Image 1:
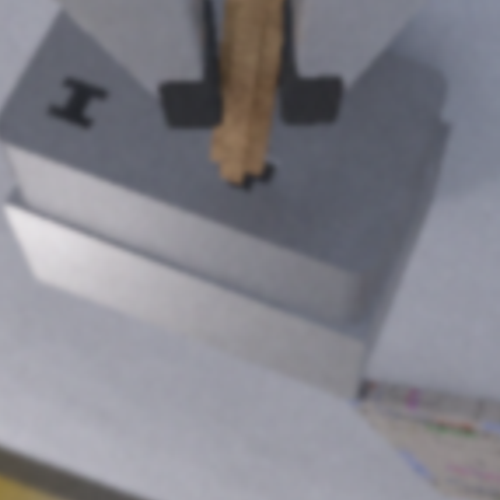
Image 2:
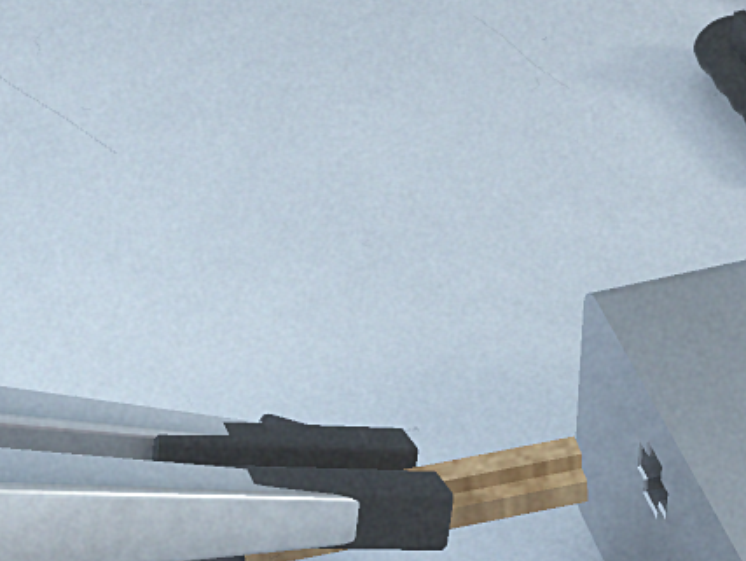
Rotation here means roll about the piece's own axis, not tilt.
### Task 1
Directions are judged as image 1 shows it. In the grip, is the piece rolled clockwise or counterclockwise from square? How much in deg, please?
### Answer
Clockwise, 20°
